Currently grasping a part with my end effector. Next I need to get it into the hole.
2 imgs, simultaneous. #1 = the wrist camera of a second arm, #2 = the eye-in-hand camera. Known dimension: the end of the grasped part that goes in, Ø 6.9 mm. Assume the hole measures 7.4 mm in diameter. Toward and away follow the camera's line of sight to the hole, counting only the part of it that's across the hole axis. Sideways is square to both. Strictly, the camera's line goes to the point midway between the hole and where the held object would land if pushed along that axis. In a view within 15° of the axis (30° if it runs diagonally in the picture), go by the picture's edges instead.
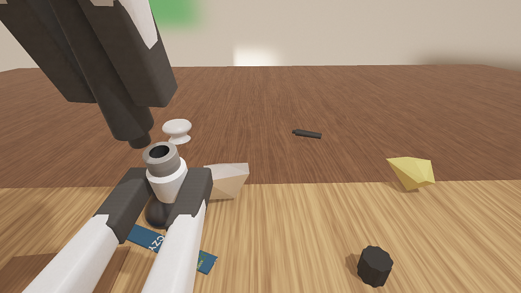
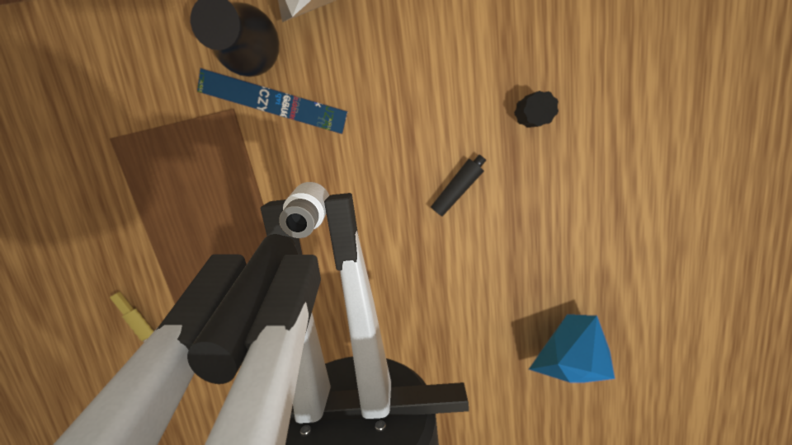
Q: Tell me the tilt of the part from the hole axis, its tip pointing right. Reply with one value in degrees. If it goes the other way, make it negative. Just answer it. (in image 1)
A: -1
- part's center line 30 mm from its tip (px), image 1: (101, 51)
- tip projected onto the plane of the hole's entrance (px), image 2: (292, 233)
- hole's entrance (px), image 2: (296, 223)
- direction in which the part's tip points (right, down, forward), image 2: [0.00, -0.41, 0.91]
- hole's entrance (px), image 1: (159, 151)
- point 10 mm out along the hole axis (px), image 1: (150, 130)
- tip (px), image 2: (285, 244)
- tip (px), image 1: (140, 142)
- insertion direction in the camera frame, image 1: [0.00, 0.75, 0.66]

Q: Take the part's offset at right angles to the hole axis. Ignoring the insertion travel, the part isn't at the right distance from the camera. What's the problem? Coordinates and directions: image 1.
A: It's too close to the camera.

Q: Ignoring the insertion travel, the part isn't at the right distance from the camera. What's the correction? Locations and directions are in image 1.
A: Move it farther from the camera.
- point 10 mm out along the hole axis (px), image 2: (288, 236)
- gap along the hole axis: 8 mm
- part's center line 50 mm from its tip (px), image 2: (213, 362)
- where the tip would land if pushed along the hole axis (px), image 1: (148, 159)

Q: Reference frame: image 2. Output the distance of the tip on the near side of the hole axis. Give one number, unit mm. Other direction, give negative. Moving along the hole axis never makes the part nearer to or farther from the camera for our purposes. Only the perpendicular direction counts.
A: -5
